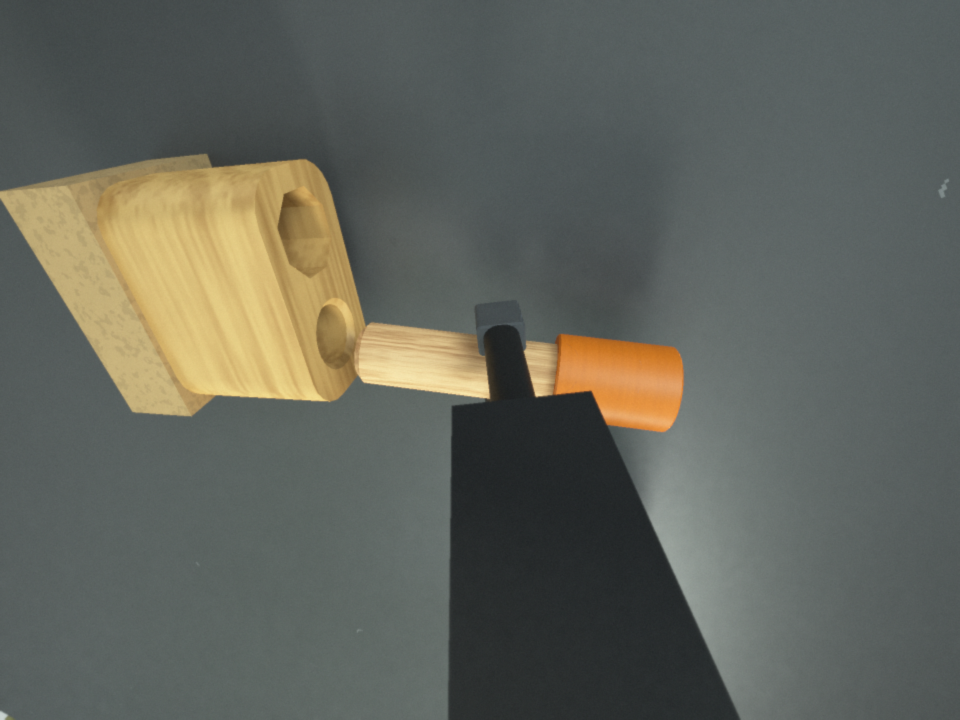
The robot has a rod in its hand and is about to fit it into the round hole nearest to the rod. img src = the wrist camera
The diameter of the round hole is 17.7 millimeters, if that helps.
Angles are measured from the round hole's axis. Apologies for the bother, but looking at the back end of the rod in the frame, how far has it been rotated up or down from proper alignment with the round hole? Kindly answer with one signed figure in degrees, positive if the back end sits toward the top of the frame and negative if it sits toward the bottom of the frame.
-6°

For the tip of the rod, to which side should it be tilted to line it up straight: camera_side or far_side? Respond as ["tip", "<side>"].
["tip", "far_side"]

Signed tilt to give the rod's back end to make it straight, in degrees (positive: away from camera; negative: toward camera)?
-10°

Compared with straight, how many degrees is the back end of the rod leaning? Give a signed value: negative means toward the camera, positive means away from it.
+10°

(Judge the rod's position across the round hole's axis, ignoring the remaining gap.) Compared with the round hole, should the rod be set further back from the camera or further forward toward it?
Further back

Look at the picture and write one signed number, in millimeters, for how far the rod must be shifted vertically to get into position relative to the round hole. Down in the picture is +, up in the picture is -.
-5.2 mm

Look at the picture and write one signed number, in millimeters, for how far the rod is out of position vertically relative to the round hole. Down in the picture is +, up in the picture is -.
+5.2 mm
